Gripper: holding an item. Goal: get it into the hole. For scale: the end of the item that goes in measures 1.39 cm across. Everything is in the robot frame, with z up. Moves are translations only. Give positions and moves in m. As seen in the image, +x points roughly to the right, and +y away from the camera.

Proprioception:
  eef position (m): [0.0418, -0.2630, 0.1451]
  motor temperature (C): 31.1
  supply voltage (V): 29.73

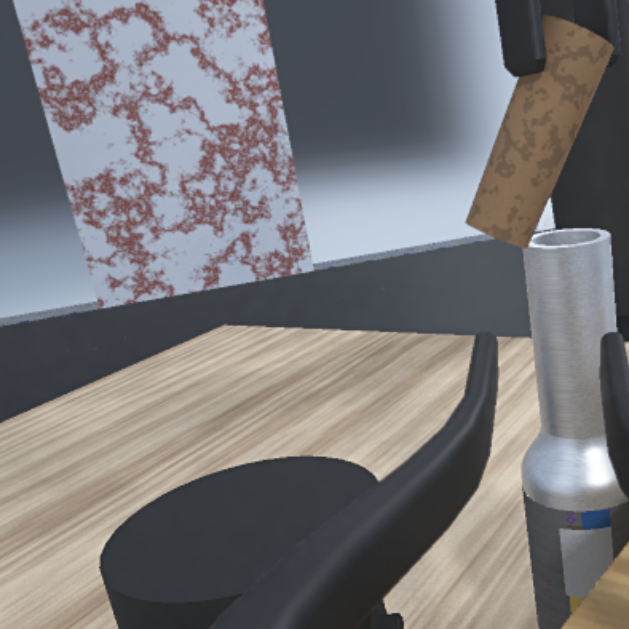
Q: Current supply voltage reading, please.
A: 29.73 V

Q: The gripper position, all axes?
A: [0.0418, -0.2630, 0.1451]
